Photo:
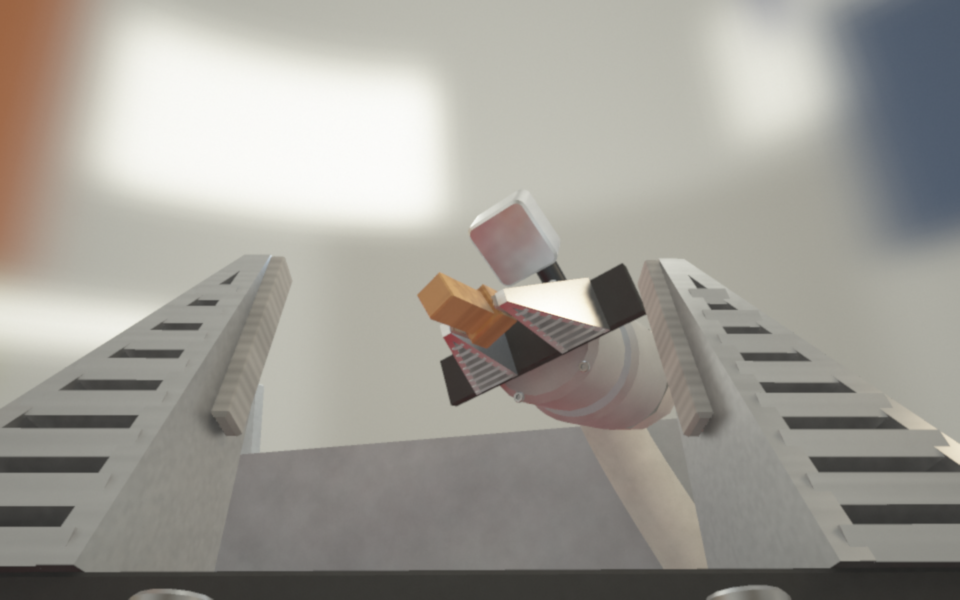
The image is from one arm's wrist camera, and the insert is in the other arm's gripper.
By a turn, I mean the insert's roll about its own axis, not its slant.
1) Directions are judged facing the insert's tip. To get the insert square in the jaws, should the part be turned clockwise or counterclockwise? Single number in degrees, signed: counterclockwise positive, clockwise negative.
-15
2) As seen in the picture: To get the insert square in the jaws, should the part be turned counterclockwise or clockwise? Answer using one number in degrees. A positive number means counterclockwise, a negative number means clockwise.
-15
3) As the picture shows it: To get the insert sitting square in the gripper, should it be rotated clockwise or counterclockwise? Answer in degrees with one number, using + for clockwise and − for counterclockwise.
15
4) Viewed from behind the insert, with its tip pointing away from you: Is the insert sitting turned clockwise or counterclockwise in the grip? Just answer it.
Clockwise
